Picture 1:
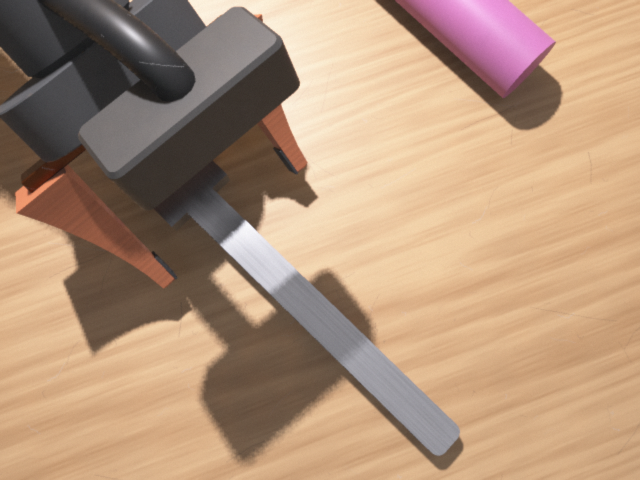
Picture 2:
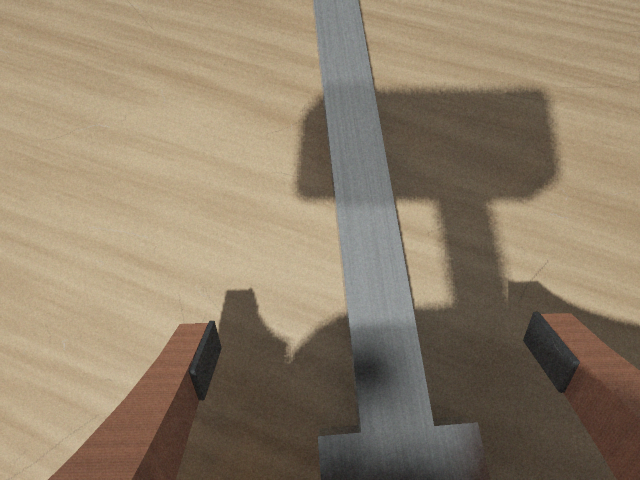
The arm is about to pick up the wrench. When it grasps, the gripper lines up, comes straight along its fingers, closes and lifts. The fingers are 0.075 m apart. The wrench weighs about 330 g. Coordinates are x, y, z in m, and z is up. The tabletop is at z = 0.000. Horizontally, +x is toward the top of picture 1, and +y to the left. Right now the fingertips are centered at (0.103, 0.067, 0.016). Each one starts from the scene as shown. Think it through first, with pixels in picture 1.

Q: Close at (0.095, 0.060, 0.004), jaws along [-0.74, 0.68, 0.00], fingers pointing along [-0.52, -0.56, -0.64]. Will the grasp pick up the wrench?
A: Open fingertips: (200, 299) and (303, 191)
Their height above the table: 0.004 m
Way in: clear.
The fingers overlap it by 0.015 m from their tips.
Width at the pads: 0.017 m
Once gripped, the pads press on it head-on.
Weight: about 330 g
Center of mass: (277, 276)
The pads can hold that.
Answer: Yes

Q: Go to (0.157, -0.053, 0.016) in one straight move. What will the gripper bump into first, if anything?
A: Path of the gripper's tip: (235, 222) to (477, 119)
Height above the table: 0.016 m to 0.016 m
After 0.103 m, a finger hits the plastic rod at (471, 50).
Answer: The plastic rod

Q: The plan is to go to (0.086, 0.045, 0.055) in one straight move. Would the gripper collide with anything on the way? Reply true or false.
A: Path of the gripper's tip: (235, 222) to (275, 241)
Height above the table: 0.016 m to 0.055 m
Nothing is in the way.
Answer: false

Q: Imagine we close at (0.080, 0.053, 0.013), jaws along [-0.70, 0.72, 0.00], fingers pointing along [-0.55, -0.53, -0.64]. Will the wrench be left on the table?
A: Open fingertips: (207, 324) and (321, 217)
Their height above the table: 0.013 m
Way in: clear.
The fingers overlap it by 0.001 m from their tips.
They meet a corner or a slope.
That's too steep for friction to hold.
Answer: Yes.

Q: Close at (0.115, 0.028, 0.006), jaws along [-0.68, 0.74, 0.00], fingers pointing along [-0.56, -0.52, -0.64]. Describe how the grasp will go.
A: Open fingertips: (260, 253) and (370, 157)
Their height above the table: 0.006 m
Way in: a finger hits the wrench at (243, 235).
Answer: A finger hits the wrench on the way in.
